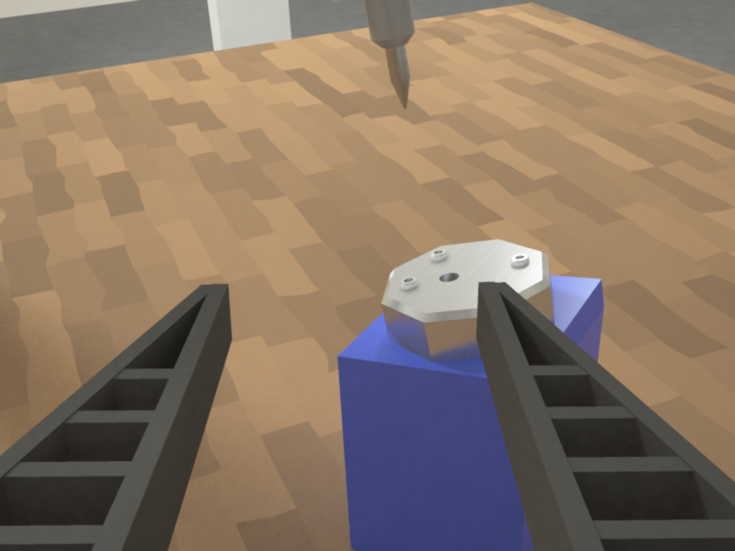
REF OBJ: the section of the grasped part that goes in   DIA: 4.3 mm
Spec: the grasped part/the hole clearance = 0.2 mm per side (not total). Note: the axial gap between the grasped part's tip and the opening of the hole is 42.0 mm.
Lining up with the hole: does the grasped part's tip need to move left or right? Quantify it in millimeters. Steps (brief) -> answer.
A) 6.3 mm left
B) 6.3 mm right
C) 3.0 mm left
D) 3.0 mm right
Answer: Tip at (405, 108), hole at (449, 277)
Gap along the axis ≈ 42.0 mm
Pushed straight in, it lands at (437, 281)
Its miss has a component of 12.6 px left
Scale that way ≈ 4.25 px/mm
Offset = 12.6 / 4.25 = 3.0 mm
Final answer: D
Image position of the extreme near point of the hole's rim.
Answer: (449, 281)
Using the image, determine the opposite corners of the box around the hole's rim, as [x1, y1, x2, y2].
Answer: [439, 272, 459, 282]
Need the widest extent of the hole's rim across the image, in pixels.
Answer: 20
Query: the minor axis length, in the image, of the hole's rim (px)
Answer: 9
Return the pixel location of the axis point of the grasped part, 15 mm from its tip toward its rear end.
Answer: (393, 38)
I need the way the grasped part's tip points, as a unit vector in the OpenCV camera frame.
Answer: [0.18, 0.91, 0.37]
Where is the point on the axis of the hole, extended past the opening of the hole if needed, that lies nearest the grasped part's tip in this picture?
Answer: (418, 104)
